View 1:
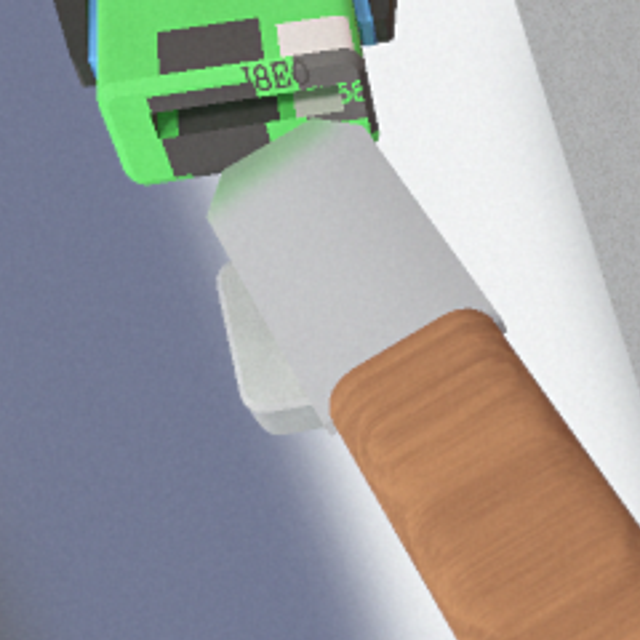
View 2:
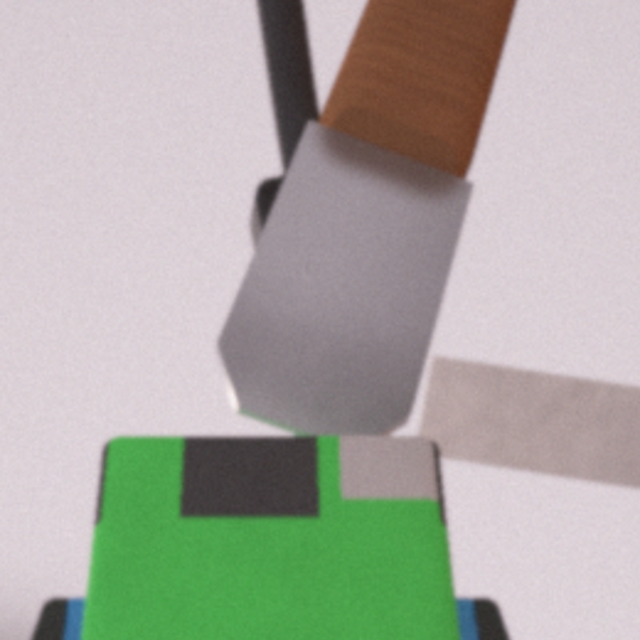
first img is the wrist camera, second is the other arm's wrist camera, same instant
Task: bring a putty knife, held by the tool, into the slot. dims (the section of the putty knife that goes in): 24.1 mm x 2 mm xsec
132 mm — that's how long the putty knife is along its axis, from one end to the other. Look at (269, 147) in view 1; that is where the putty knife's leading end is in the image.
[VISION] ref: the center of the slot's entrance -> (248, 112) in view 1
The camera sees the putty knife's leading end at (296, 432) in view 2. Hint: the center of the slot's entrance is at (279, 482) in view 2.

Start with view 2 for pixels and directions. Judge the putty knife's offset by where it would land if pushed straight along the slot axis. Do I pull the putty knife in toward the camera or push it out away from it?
Push it out away from the camera, 1.9 mm.

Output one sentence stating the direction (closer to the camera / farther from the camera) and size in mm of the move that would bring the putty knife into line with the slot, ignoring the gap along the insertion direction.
Move it 1.9 mm farther from the camera.

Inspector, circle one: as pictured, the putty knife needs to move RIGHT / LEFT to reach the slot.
Left

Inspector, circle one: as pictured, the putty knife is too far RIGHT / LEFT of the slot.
Right

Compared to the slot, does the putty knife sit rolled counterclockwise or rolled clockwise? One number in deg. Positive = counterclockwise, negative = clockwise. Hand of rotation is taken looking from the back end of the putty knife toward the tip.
13

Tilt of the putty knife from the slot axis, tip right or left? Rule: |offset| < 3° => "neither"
Left

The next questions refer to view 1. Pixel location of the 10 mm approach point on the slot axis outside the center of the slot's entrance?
(252, 153)

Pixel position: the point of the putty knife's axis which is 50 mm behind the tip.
(405, 360)

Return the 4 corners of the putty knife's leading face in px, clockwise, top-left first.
(222, 170), (312, 117), (315, 124), (226, 176)

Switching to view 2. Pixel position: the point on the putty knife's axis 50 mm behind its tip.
(385, 172)

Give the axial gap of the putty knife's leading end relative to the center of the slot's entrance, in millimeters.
5.8 mm

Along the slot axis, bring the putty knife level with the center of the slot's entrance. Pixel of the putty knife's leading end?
(296, 470)

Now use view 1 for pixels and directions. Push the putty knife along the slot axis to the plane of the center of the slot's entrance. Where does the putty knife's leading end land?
(266, 124)

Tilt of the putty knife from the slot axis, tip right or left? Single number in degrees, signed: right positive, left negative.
-14
